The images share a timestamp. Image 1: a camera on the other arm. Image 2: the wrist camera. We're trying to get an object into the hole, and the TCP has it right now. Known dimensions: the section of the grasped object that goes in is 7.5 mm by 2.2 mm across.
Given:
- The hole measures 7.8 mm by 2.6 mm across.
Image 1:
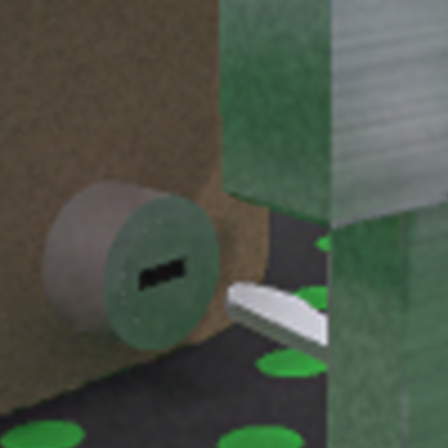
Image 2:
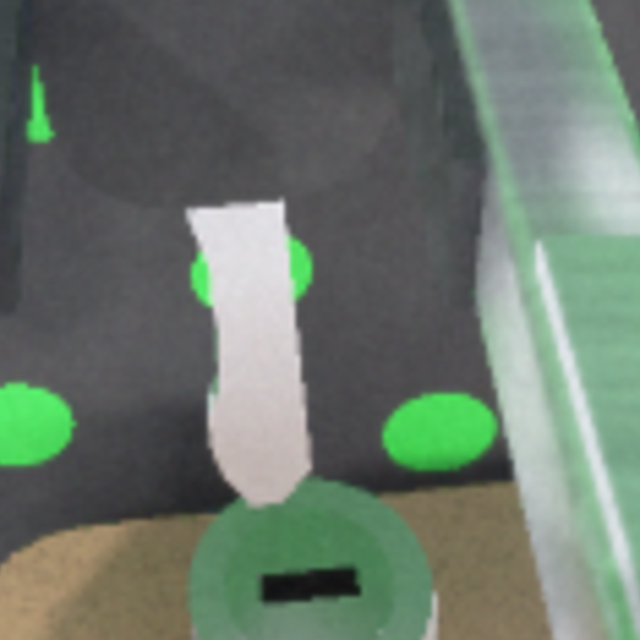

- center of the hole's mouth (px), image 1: (163,273)
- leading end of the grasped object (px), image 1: (233,293)
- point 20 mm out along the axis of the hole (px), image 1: (279,306)
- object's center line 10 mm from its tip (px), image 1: (293,321)
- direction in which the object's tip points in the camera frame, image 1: [-0.73, -0.29, 0.62]
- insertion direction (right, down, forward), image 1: [-0.73, -0.15, 0.67]
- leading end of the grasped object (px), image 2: (265,493)
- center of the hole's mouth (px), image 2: (309,585)
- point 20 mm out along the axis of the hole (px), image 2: (294,410)
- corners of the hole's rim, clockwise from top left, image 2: (258,575), (356,565), (361,595), (261,606)
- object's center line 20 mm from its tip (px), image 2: (240,279)
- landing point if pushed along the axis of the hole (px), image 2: (272,572)
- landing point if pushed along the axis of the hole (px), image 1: (180,278)
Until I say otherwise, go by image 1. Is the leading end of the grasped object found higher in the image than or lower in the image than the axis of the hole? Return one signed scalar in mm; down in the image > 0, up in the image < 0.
0.1
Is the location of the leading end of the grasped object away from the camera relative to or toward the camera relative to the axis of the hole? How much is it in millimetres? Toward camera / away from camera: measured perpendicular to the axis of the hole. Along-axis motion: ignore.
3.1 mm away
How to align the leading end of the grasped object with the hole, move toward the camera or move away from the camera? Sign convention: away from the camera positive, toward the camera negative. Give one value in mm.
-3.1
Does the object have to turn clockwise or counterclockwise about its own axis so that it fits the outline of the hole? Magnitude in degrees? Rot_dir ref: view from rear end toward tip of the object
2 degrees counterclockwise
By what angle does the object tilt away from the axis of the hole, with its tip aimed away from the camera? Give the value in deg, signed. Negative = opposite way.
-4
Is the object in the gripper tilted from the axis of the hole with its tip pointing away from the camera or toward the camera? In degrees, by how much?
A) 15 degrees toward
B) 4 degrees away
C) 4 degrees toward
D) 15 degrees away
C
